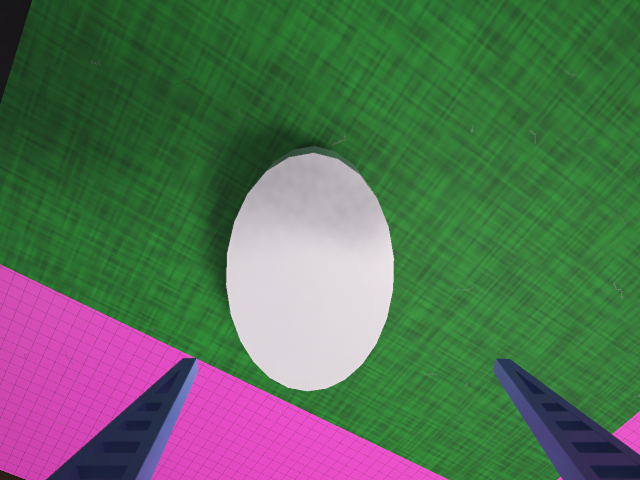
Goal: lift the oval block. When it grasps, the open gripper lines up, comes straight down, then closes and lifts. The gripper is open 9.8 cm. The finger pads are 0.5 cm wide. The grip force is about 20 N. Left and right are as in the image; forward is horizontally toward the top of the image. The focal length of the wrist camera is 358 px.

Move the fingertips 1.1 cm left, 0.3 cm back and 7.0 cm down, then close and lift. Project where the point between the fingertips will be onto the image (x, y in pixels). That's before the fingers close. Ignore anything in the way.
[314, 279]

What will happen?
It's held firmly, and lifts cleanly.

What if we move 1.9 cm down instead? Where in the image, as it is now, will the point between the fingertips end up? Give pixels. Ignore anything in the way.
[342, 330]

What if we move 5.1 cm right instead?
[501, 364]

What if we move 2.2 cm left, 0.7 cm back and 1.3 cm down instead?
[285, 356]

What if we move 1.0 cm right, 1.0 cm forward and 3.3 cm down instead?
[364, 289]
